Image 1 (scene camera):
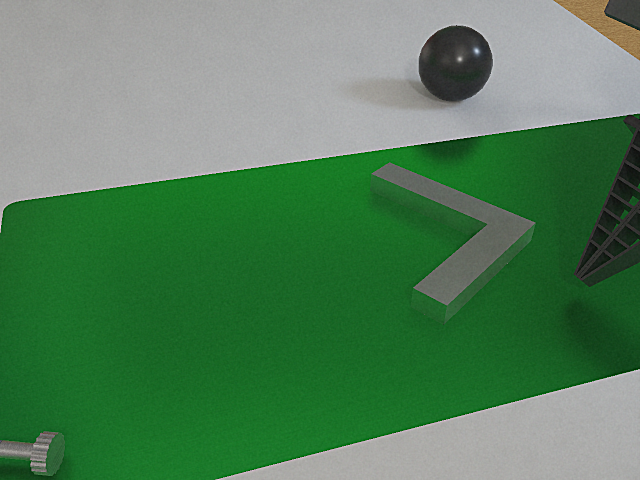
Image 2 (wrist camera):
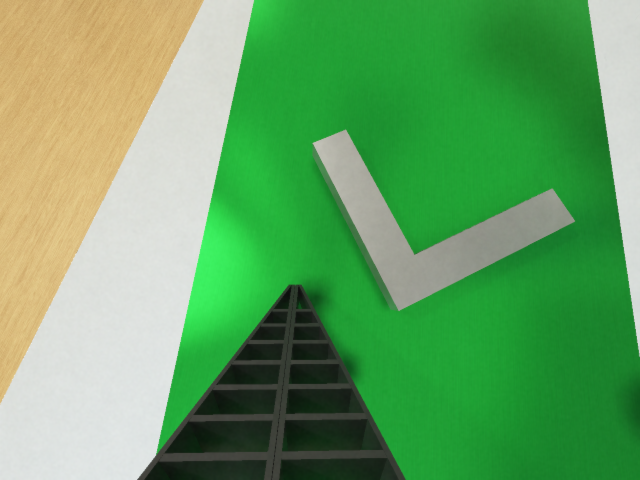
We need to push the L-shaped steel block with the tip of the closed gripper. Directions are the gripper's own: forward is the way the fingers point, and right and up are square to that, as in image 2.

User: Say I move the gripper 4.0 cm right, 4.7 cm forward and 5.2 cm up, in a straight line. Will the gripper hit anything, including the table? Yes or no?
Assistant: Yes

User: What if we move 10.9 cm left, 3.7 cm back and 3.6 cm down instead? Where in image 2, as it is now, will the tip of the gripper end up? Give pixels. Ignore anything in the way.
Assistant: (78, 396)

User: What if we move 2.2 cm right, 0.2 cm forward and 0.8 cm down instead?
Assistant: (333, 300)

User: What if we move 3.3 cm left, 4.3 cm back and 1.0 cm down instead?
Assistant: (215, 373)
